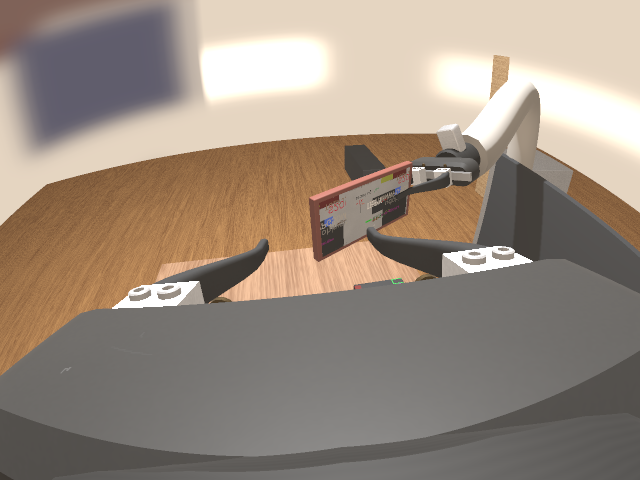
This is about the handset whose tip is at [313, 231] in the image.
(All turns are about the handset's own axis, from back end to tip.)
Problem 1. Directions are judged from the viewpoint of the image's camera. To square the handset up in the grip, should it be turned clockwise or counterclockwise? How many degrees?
Counterclockwise, 15.6°
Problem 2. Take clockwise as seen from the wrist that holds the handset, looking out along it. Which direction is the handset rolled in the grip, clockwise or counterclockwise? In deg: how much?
Counterclockwise, 15.6°
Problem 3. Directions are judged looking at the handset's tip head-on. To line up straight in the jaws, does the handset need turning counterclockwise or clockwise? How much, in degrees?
Counterclockwise, 15.6°
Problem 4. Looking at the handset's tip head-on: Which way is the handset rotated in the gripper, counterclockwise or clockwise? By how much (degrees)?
Clockwise, 15.6°
